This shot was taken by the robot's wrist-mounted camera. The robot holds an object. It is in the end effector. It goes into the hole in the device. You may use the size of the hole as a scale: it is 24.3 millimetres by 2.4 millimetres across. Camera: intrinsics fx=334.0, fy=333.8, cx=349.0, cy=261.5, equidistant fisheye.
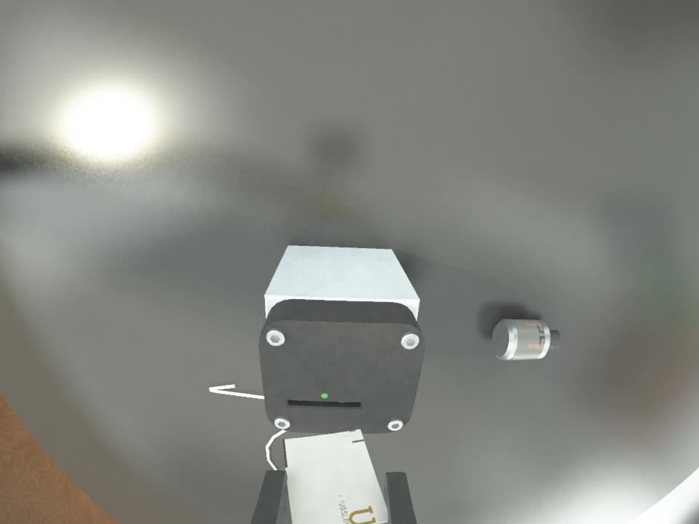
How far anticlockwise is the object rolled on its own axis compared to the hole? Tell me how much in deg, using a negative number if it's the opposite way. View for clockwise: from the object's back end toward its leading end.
3
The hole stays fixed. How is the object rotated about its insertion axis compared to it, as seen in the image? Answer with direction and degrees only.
counterclockwise 3 degrees
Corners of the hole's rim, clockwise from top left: (287, 401), (361, 403), (360, 408), (288, 406)
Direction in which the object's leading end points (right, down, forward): [-0.21, -0.38, 0.90]
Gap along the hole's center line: 12.5 mm
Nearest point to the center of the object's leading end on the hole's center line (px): (323, 432)
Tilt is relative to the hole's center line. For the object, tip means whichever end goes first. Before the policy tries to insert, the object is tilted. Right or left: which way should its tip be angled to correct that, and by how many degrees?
Right, 10 degrees
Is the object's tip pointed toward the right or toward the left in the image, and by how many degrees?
Toward the left, 10°
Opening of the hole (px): (324, 405)
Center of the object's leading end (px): (321, 436)
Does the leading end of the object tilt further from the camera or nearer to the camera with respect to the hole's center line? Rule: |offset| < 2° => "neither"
Nearer
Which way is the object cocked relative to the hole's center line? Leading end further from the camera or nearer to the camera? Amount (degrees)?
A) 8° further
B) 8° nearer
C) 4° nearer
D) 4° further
C
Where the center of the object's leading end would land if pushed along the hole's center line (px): (322, 409)
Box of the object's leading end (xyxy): [282, 428, 360, 442]
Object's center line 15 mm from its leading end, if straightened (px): (320, 475)
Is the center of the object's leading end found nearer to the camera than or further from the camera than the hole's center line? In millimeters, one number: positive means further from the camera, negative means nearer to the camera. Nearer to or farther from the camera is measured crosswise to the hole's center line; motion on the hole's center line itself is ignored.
1.9
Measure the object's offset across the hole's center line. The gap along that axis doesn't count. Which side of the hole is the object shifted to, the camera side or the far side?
The far side, 1.9 mm.
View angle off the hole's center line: 43°
